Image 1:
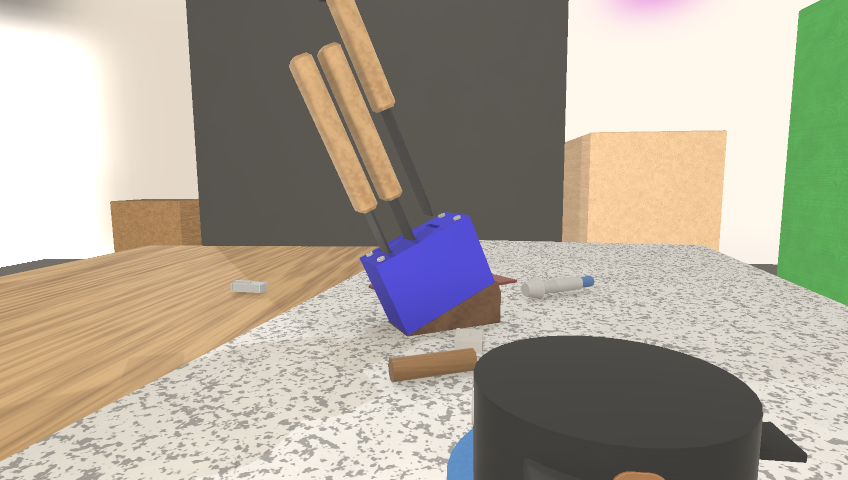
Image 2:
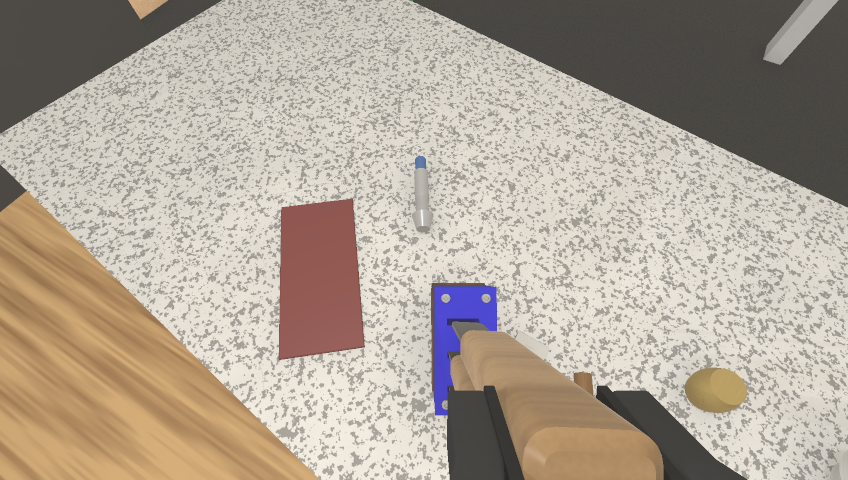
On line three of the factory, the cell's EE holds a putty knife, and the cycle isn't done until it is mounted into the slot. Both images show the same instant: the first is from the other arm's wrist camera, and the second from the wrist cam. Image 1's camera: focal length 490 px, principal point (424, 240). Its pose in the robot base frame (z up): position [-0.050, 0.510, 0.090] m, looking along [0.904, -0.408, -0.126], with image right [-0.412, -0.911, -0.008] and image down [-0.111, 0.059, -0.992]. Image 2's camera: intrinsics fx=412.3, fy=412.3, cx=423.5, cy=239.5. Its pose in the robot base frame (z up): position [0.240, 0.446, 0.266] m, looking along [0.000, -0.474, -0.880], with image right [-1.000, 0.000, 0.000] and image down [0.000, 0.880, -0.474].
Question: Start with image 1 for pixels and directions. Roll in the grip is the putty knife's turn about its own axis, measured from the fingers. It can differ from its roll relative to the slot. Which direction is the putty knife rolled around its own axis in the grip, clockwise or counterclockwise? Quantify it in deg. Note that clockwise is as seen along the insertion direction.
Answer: clockwise, 3°
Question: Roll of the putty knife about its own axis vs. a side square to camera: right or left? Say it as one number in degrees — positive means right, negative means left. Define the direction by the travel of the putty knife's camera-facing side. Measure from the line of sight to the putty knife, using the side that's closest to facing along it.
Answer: 19
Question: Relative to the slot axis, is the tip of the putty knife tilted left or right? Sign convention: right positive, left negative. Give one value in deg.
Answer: 0
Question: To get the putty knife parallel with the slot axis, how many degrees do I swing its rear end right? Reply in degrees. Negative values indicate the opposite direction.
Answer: 0
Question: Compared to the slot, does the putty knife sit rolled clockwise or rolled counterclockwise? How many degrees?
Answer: clockwise, 3°
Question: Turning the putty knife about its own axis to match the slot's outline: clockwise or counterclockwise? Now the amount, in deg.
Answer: counterclockwise, 3°
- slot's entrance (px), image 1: (432, 226)
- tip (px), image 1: (428, 215)
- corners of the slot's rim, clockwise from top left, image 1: (424, 226), (429, 223), (440, 225), (435, 228)
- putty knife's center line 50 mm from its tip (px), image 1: (396, 137)
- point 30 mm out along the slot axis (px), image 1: (413, 180)
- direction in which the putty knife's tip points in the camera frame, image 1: [0.37, 0.88, 0.28]
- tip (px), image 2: (465, 322)
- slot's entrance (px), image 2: (463, 321)
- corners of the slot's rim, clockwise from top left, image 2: (447, 318), (479, 318), (479, 325), (447, 325)
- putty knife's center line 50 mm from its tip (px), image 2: (478, 339)
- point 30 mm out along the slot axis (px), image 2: (469, 330)
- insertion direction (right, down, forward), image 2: [0.00, 0.08, 1.00]
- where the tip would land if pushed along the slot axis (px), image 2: (463, 321)
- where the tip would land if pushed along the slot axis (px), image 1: (433, 225)
